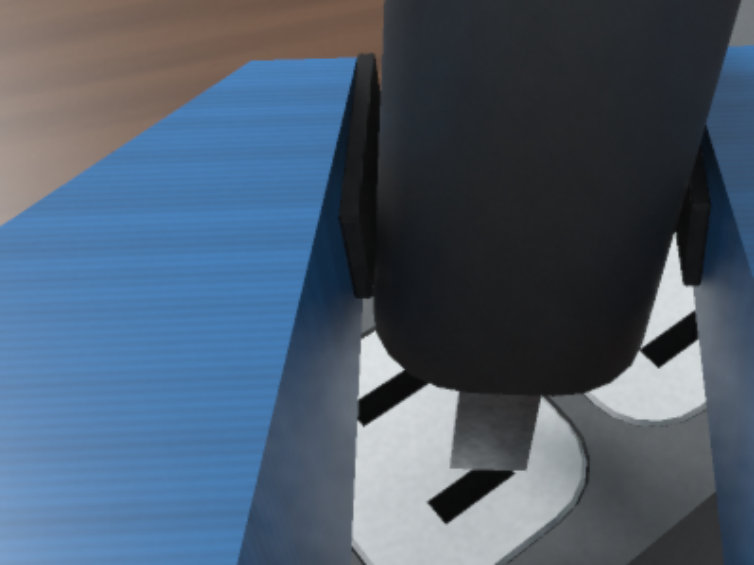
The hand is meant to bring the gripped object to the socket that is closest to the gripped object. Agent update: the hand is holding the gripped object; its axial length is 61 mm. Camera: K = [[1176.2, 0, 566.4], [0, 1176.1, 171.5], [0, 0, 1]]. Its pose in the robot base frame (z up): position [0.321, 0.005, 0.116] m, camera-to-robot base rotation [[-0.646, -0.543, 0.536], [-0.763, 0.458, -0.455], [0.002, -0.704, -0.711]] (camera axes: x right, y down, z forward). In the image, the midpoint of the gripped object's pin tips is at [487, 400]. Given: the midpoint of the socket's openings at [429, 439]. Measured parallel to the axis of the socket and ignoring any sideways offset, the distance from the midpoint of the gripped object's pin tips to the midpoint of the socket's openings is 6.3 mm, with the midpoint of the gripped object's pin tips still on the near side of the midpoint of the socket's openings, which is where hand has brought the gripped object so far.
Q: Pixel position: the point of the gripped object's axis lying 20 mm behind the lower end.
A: [511, 244]

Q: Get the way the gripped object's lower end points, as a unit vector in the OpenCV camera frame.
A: [-0.14, 0.72, 0.68]

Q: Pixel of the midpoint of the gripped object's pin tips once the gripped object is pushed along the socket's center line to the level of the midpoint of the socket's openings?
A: [490, 440]

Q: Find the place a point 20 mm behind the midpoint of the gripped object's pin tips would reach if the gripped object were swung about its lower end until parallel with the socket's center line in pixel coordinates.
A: [475, 249]

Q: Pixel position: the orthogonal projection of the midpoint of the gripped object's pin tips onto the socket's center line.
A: [423, 400]

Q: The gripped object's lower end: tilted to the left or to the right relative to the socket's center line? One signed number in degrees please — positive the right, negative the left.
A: -8

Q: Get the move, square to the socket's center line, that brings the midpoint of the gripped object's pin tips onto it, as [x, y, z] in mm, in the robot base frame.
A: [3.6, 4.2, 0.0]

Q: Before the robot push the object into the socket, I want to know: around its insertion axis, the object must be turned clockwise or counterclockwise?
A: Counterclockwise

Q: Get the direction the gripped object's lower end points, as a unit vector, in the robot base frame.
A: [0.06, 0.13, -0.99]

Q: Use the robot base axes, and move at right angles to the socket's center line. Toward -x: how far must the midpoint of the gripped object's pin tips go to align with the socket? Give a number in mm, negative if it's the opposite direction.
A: -3.6

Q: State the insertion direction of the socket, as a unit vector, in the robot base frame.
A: [0.00, 0.00, -1.00]

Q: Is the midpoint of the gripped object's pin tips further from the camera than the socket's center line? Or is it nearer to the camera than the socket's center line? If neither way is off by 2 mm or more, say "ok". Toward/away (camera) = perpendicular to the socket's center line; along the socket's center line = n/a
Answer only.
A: ok

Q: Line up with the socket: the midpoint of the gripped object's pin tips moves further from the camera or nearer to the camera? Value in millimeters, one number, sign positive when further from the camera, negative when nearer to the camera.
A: +1.0
